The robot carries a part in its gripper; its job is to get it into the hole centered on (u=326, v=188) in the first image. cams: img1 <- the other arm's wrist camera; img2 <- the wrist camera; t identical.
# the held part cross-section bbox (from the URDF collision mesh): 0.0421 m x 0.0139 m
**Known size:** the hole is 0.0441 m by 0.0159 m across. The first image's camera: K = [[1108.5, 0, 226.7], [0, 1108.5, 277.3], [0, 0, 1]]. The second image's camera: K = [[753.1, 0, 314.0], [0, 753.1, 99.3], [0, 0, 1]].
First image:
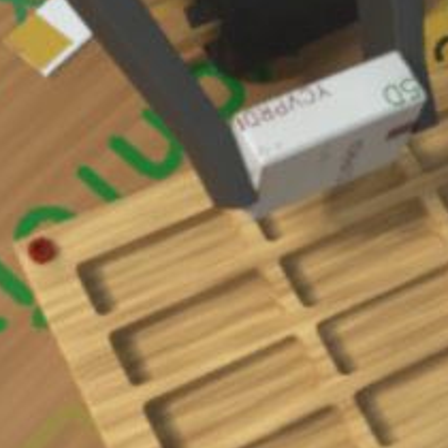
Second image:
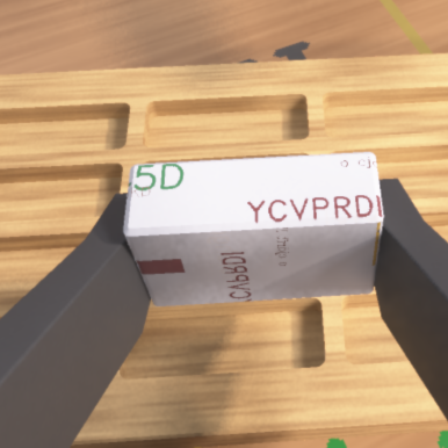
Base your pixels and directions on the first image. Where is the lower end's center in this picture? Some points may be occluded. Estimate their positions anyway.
[312, 168]

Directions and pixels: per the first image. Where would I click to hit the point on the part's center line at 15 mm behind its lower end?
[322, 137]

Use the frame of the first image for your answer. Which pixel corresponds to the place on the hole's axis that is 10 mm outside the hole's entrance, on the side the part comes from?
[333, 171]

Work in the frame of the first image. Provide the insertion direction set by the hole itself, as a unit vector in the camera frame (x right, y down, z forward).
[-0.08, 0.37, 0.93]

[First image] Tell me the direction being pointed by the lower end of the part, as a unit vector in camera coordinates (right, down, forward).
[-0.07, 0.38, 0.92]

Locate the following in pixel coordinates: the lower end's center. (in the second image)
[263, 268]

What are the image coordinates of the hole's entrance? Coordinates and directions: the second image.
[223, 337]

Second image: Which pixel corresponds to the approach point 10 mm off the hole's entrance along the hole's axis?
[218, 318]

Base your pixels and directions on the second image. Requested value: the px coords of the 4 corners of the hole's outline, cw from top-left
[125, 308], [321, 297], [326, 366], [118, 379]

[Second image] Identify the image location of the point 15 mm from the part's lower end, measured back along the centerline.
[258, 231]

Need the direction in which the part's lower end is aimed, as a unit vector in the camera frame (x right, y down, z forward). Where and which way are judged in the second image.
[0.00, 0.62, 0.78]

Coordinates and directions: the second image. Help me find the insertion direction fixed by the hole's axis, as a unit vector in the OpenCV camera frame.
[0.00, 0.64, 0.77]

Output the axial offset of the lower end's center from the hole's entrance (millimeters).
25.1

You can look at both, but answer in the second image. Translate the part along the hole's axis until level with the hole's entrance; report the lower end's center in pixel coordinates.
[269, 321]

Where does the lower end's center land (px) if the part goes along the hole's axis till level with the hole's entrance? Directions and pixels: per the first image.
[298, 211]

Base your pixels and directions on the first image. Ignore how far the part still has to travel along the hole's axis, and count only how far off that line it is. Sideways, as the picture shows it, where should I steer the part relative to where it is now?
Further right

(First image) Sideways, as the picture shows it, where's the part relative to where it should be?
Too far left

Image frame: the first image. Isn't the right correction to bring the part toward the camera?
No

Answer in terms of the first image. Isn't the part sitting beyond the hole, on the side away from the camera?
No

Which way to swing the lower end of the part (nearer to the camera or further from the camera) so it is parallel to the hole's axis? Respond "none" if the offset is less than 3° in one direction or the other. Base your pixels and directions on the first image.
none

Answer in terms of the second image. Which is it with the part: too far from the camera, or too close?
Too far from the camera, 1.2 mm.

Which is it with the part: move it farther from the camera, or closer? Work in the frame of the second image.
Move it closer to the camera, 1.2 mm.
